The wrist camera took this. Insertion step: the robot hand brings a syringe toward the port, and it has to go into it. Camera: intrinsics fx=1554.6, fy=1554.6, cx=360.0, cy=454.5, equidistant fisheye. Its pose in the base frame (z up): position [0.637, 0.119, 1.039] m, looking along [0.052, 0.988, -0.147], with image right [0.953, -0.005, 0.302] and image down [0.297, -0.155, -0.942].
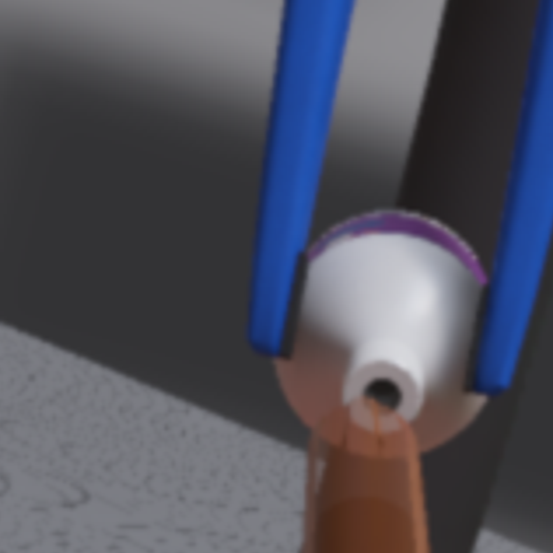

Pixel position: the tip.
(361,410)
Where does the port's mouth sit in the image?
(382,396)
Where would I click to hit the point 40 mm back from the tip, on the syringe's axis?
(364,531)
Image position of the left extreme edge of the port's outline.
(361,396)
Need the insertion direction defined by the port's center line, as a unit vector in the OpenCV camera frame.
[0.04, -0.28, 0.96]
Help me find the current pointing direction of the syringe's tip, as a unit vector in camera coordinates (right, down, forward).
[-0.01, -0.40, 0.92]
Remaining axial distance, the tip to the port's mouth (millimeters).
Unclear from nearly end-on: roughly 6 to 31 mm. A side view would help.
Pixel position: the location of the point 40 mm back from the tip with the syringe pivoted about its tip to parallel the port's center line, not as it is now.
(349,494)
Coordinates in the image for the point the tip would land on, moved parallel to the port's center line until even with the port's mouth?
(363,393)
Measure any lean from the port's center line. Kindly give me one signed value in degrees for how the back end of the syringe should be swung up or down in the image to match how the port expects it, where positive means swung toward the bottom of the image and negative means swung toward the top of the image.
-7°
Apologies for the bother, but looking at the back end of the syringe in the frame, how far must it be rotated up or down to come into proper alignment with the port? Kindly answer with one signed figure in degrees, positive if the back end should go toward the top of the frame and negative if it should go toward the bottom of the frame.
+7°
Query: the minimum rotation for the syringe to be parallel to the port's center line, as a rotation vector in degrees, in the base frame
[-6, 1, -4]
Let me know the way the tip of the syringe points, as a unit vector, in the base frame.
[-0.08, 0.97, 0.24]
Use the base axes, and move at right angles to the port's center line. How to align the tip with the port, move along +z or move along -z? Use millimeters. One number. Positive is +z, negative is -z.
+0.3
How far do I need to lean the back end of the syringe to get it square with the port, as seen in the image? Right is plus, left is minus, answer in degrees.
-3°
